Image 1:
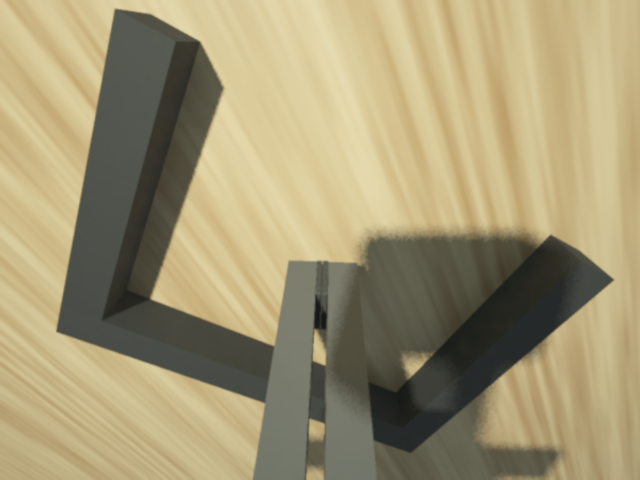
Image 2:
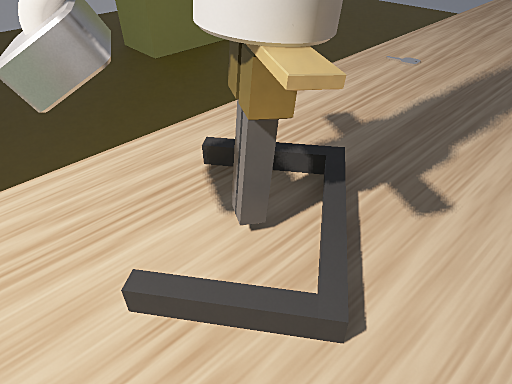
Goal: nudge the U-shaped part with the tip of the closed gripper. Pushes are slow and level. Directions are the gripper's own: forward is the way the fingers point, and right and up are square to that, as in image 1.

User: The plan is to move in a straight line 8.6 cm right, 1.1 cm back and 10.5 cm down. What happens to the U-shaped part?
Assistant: It slides, and turns clockwise by about 10° (seen from above).

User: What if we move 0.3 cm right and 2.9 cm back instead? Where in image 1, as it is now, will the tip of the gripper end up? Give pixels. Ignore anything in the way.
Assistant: (328, 345)

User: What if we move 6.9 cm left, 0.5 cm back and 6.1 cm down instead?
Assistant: (166, 381)

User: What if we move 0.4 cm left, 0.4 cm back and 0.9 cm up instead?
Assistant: (310, 265)

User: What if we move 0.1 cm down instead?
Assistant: (322, 279)

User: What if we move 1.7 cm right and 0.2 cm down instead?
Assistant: (369, 285)

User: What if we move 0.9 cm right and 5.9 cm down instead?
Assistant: (338, 376)

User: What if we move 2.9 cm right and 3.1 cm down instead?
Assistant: (389, 337)
